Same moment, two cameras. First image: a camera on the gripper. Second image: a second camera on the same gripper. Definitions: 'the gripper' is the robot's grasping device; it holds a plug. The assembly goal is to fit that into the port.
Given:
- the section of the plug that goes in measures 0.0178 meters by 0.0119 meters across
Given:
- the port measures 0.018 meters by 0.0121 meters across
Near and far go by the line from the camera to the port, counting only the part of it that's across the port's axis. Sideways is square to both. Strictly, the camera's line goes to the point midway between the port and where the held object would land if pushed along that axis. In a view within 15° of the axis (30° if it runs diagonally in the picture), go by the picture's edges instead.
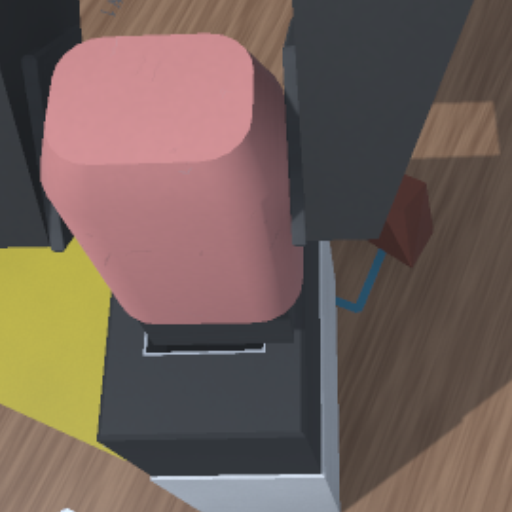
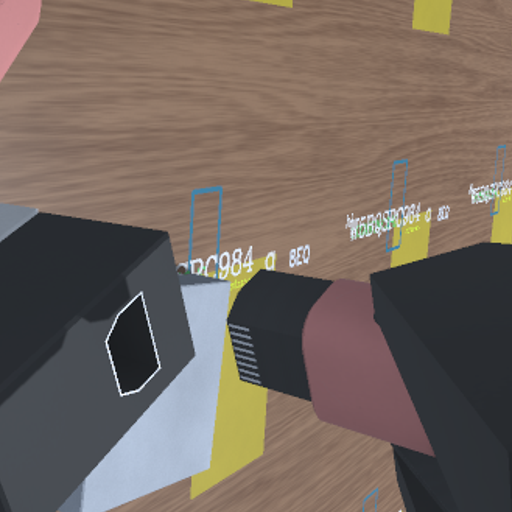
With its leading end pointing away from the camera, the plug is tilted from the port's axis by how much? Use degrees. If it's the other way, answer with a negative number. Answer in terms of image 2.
2.2
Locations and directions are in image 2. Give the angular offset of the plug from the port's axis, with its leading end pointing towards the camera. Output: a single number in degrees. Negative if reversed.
-2.2
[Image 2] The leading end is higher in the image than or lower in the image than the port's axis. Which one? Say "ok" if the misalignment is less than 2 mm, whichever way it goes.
higher
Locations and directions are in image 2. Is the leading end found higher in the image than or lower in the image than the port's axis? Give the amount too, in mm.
9 mm higher
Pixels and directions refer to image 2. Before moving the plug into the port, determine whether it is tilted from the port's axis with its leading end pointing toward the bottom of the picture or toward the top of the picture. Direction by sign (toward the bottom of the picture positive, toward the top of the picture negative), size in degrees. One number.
0.2
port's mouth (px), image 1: [206, 313]
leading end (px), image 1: [226, 300]
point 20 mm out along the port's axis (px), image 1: [179, 266]
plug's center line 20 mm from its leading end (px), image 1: [202, 235]
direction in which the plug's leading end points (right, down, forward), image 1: [0.06, 0.46, 0.88]
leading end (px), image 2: [250, 330]
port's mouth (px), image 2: [132, 349]
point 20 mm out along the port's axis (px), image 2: [229, 378]
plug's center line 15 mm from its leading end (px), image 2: [341, 352]
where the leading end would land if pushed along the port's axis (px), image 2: [141, 303]
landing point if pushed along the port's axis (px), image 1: [249, 348]
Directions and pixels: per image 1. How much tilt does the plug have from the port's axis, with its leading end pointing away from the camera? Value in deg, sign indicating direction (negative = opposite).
-0.5
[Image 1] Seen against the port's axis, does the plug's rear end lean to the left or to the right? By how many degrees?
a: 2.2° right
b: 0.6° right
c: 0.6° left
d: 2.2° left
a
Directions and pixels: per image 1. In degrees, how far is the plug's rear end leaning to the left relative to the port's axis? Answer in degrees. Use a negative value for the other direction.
-2.2
